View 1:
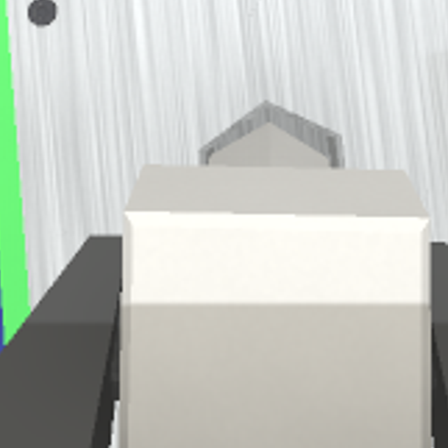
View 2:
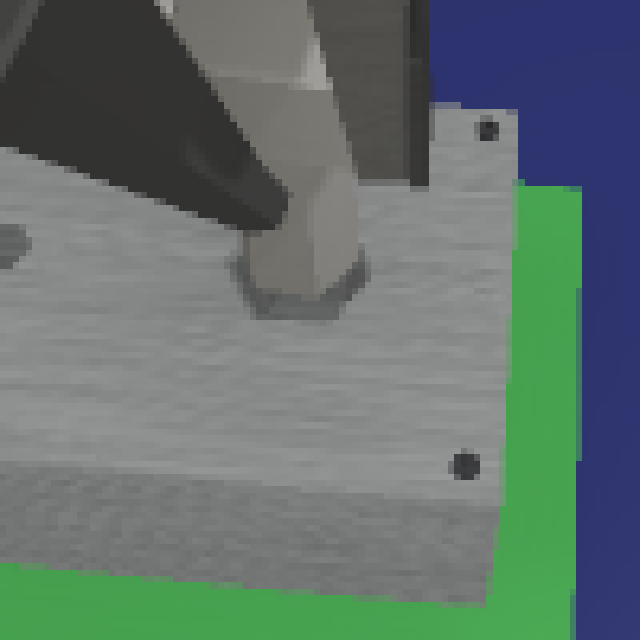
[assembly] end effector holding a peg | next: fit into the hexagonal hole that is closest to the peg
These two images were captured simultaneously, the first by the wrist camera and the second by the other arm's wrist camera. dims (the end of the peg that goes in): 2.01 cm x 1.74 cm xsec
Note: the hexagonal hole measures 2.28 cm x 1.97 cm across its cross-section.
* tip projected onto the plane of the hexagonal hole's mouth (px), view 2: [300, 262]

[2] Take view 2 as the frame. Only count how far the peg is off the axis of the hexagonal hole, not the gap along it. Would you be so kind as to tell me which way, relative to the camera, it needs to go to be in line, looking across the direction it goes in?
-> Toward the camera
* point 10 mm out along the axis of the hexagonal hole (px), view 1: [276, 205]
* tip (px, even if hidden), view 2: [299, 255]
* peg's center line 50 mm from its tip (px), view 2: [278, 31]
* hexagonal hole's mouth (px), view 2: [299, 266]
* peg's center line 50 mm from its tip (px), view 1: [273, 351]
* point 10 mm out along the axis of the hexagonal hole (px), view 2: [297, 228]
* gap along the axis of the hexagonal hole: 0.002 m
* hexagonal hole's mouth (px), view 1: [274, 185]

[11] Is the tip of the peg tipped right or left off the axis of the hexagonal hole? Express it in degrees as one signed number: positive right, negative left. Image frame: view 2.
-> 1
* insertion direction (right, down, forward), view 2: [-0.03, 0.58, 0.81]

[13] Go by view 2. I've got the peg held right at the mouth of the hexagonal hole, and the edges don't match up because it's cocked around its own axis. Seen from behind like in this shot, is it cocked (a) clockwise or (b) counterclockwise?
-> a
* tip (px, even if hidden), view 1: [268, 190]
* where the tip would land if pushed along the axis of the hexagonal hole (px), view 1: [268, 186]

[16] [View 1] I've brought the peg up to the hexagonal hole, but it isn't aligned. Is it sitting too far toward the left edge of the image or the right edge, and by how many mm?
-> The left edge, 1 mm

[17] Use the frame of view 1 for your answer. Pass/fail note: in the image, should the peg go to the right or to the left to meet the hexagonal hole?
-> To the right

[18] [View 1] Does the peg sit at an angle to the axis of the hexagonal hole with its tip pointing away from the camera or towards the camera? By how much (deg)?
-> towards, 1°
